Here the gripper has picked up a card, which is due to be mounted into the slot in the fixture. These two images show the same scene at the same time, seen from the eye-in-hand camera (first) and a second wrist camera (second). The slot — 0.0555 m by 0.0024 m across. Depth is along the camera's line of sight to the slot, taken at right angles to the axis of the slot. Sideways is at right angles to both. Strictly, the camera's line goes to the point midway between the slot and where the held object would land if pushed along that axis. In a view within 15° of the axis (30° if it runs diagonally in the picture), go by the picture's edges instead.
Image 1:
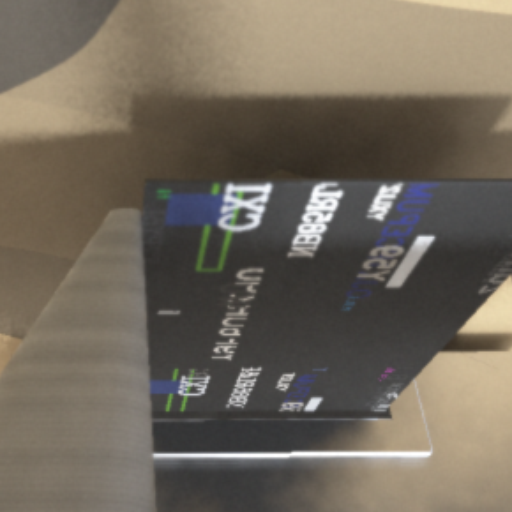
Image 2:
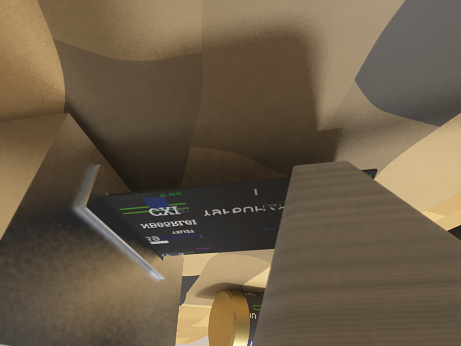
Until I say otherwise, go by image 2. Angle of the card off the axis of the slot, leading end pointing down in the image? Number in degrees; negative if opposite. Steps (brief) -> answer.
Leading end at (140, 231)
50 mm back along its center line: (262, 221)
If it were straight, that would be at (262, 221)
The difference has a component of 0.1 px down in the image
At about 2.61 px/mm, that's 0.1 / 2.61 = 0.0 mm
Its back end leans asin(0.0 / 50) = 0° that way
Answer: 0
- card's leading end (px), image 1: (255, 408)
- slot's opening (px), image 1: (256, 412)
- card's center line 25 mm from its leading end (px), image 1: (277, 365)
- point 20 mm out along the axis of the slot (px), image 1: (272, 378)
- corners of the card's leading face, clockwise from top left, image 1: (132, 407), (377, 406), (378, 410), (132, 411)
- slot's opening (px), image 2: (139, 232)
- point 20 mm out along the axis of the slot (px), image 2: (187, 228)
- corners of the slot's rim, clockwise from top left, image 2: (106, 193), (163, 255), (162, 259), (104, 199)
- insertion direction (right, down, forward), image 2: [-0.99, 0.10, 0.12]
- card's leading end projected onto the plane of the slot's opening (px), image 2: (139, 231)
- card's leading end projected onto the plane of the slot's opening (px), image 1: (255, 409)
